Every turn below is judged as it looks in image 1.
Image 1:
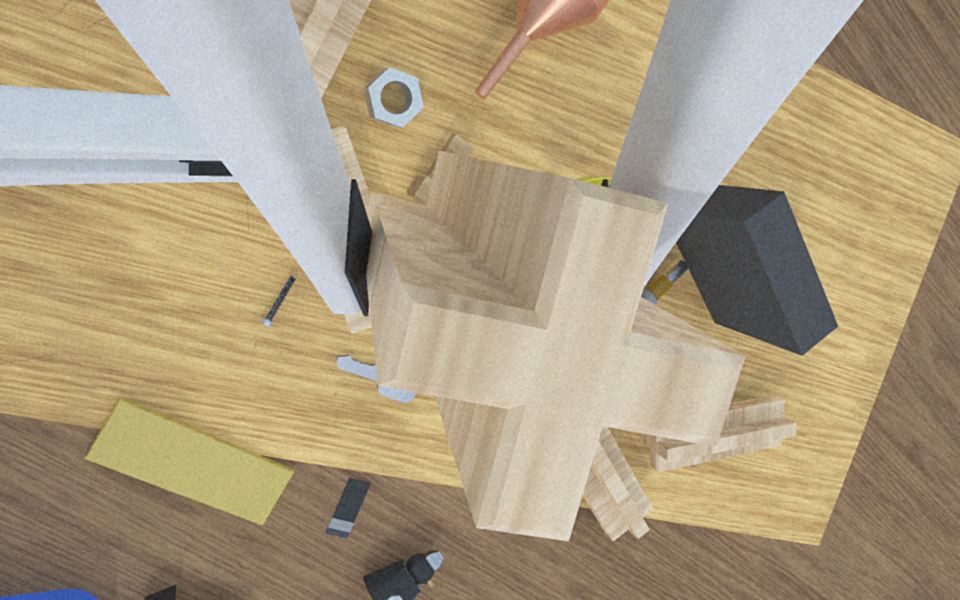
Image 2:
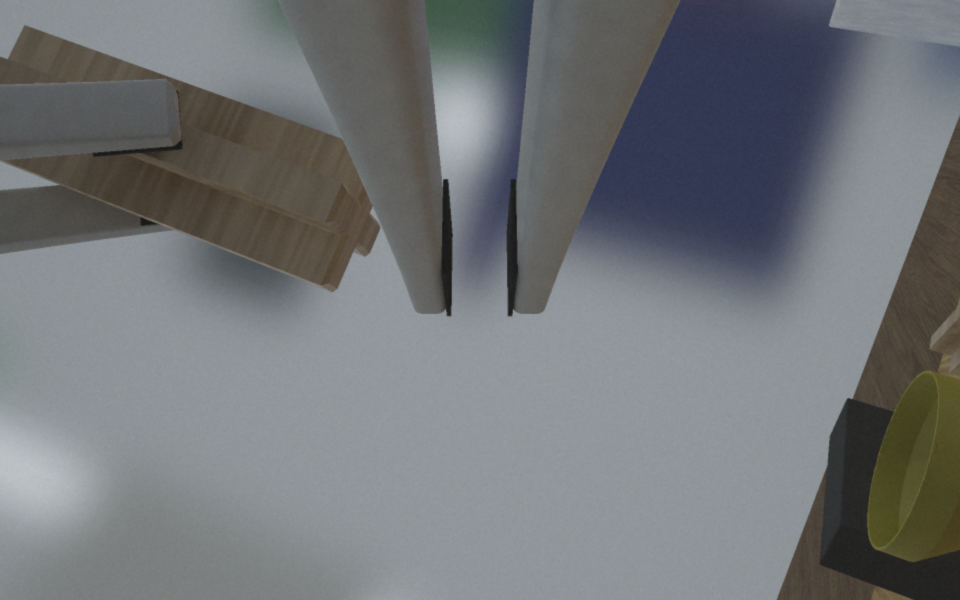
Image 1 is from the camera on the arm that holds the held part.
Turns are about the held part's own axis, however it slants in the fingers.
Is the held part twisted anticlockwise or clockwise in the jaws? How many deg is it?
Clockwise, 14 degrees

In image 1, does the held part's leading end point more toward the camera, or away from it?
Away

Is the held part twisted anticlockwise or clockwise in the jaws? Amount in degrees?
Clockwise, 14 degrees
